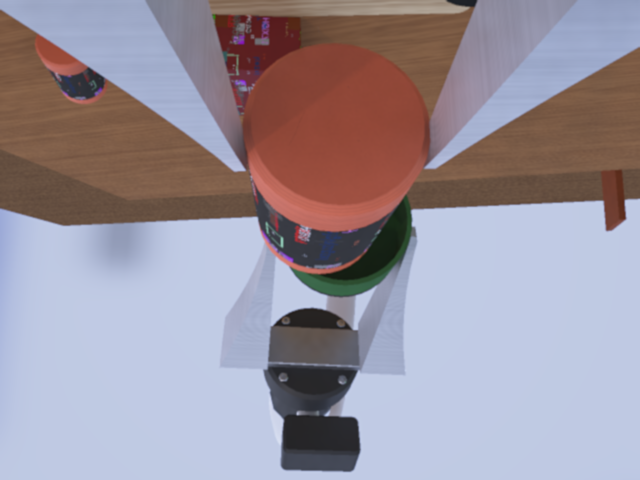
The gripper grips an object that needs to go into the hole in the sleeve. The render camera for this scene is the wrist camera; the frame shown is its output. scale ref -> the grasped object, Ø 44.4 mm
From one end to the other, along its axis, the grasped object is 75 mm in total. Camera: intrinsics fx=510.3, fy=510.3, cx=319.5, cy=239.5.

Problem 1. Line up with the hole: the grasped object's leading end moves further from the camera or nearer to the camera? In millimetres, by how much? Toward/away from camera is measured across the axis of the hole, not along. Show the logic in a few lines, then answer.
Leading end at (317, 216), hole at (344, 218)
Gap along the axis ≈ 5.6 mm
Pushed straight in, it lands at (317, 220)
Its miss has a component of 5.0 px nearer to the camera
Scale that way ≈ 2.49 px/mm
Offset = 5.0 / 2.49 = 2.0 mm
Answer: 2.0 mm further

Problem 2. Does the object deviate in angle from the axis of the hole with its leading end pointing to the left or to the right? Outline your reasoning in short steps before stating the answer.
Leading end at (317, 216)
50 mm back along its center line: (329, 164)
If it were straight, that would be at (318, 163)
The difference has a component of 10.6 px to the right
At about 3.59 px/mm, that's 10.6 / 3.59 = 3.0 mm
Its rear end leans asin(3.0 / 50) = 3° that way, so its leading end points to the left
Answer: left
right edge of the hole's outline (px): (407, 224)
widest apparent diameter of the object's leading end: 108 px
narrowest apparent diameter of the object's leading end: 102 px
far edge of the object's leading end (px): (323, 166)
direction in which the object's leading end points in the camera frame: [-0.07, 0.24, 0.97]
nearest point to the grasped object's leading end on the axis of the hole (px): (345, 213)
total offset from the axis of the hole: 10.4 mm
